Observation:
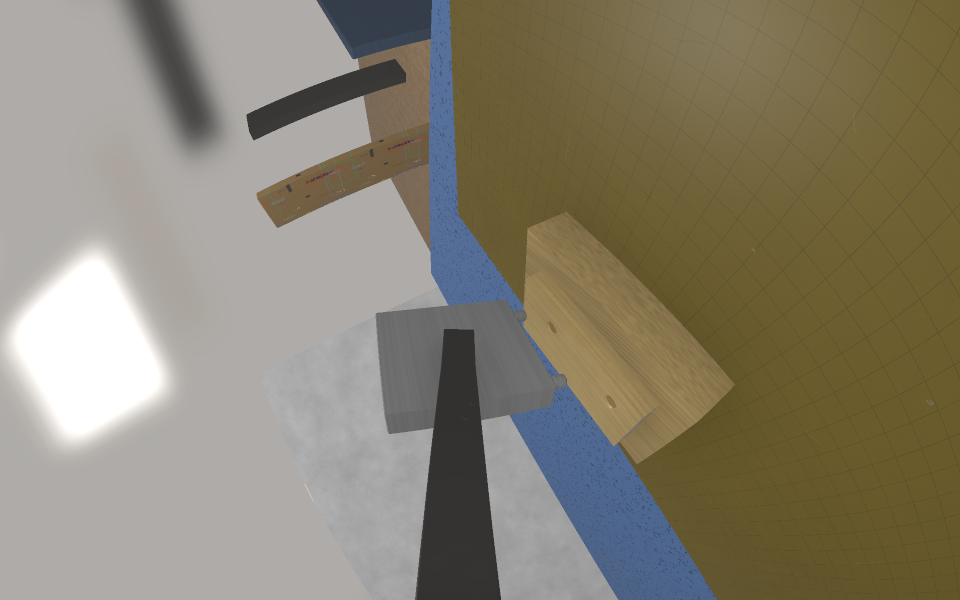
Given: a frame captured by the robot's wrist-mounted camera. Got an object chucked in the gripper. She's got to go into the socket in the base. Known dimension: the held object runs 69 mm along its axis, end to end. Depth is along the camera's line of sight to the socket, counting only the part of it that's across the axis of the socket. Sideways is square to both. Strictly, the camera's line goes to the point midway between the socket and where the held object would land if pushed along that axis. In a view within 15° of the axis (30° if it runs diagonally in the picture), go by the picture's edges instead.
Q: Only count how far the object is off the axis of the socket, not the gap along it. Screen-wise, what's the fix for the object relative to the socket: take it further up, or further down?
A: Take it further down on the screen.

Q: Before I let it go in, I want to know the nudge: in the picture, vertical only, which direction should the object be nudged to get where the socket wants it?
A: Down

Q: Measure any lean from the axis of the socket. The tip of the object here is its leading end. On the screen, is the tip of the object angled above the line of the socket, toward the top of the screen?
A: No

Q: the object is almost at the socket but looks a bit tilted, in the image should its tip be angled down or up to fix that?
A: its tip should be angled up.

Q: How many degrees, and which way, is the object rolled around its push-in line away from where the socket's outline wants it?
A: 16° counterclockwise.

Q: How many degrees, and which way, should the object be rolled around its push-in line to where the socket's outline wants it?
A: 16° clockwise.
